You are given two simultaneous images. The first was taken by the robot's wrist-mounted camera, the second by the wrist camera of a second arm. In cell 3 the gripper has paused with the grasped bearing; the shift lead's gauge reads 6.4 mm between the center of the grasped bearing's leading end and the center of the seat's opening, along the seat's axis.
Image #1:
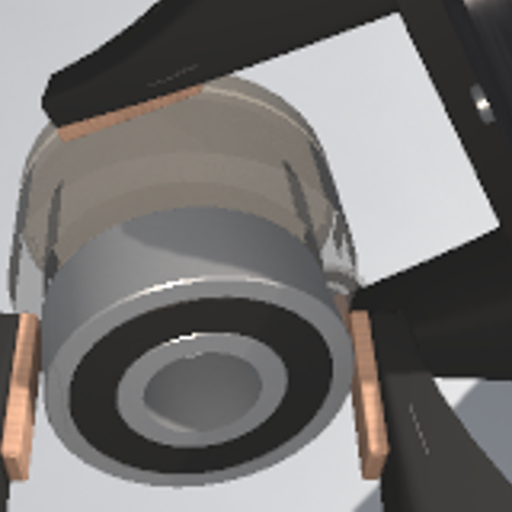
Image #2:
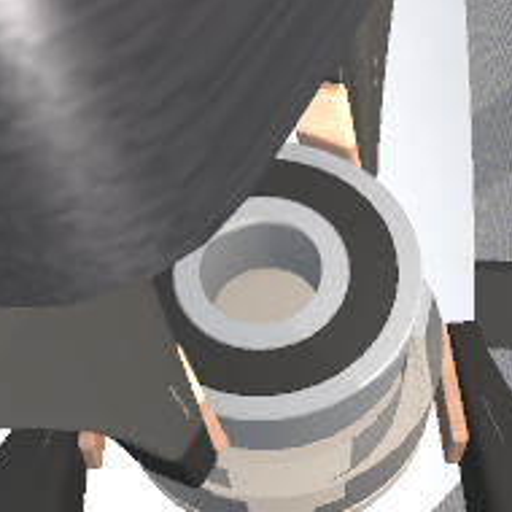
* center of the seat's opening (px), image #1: [184, 290]
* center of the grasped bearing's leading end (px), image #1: [185, 319]
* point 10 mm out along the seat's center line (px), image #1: [188, 338]
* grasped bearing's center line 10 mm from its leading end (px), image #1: [196, 367]
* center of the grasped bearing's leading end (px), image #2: [266, 315]
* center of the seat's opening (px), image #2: [267, 336]
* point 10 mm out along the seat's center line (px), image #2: [263, 303]
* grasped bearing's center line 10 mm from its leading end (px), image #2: [262, 286]
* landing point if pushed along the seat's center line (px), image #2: [269, 335]
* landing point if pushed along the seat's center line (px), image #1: [182, 289]
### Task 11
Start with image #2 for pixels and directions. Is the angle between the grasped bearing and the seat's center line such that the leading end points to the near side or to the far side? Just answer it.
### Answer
far side
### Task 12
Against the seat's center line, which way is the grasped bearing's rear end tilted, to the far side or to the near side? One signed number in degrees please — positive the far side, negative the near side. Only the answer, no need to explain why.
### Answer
-5.6
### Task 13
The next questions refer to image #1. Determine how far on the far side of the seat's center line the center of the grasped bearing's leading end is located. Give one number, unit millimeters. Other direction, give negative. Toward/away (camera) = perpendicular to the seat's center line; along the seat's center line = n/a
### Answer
-0.2
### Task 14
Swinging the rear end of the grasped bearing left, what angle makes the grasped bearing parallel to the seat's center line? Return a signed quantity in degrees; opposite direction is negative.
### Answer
5.1
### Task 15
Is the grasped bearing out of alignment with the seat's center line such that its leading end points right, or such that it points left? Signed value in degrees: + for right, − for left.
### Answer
-5.1
